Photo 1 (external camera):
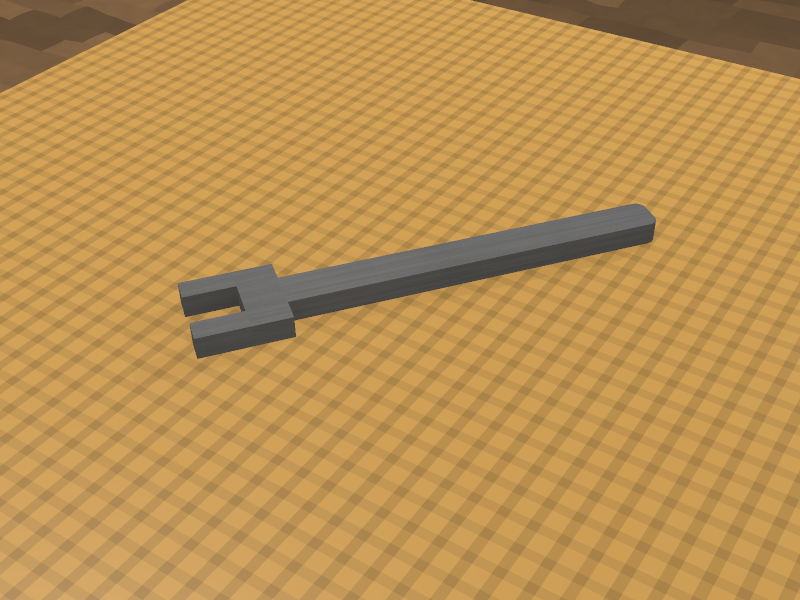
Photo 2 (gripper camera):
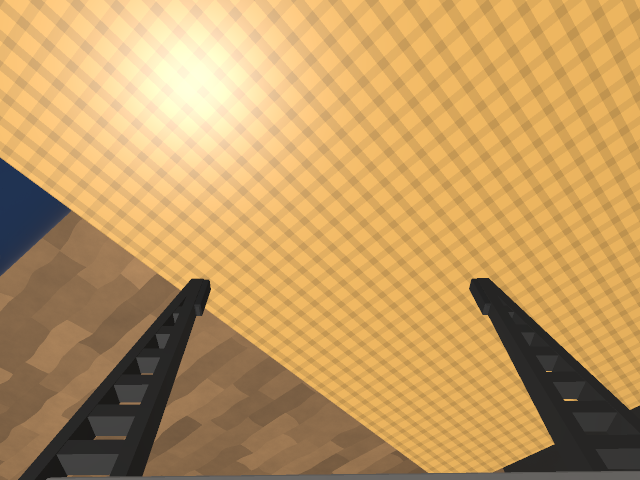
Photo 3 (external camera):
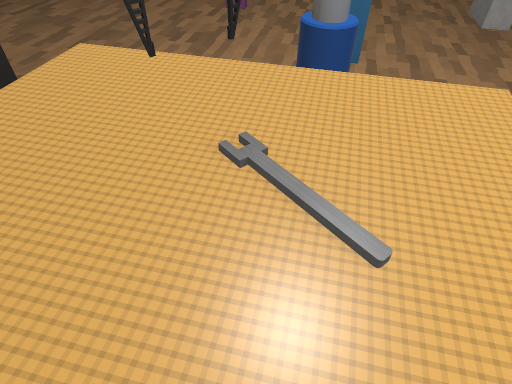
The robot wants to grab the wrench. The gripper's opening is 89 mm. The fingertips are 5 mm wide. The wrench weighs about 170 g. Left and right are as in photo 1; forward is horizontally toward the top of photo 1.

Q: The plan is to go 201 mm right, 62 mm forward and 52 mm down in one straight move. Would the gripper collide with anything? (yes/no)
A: yes
